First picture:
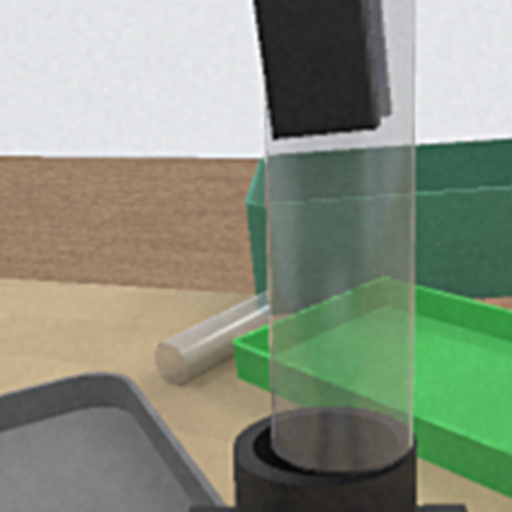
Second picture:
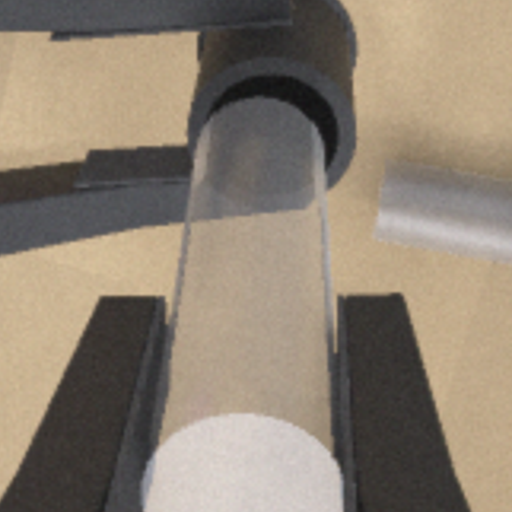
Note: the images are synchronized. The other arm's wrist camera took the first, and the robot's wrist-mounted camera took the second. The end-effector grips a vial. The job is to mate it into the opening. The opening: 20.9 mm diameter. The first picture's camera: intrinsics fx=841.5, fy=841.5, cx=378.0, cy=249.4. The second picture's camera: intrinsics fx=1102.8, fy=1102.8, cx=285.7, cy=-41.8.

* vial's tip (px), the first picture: (342, 446)
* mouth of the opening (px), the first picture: (325, 441)
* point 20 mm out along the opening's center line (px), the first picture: (323, 307)
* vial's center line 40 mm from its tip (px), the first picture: (340, 162)
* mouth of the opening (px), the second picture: (271, 135)
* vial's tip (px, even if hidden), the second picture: (260, 152)
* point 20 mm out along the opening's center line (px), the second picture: (267, 204)
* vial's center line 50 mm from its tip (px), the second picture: (249, 369)
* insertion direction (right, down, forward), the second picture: [0.02, -0.32, 0.95]
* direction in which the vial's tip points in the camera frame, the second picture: [0.00, -0.32, 0.95]
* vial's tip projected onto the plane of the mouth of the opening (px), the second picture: (260, 151)
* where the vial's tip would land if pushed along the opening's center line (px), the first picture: (342, 447)
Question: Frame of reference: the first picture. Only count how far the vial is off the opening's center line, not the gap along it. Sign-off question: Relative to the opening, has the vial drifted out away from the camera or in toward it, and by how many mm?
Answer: In toward the camera, 2.2 mm
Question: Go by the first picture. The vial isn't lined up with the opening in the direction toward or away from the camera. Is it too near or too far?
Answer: Too near
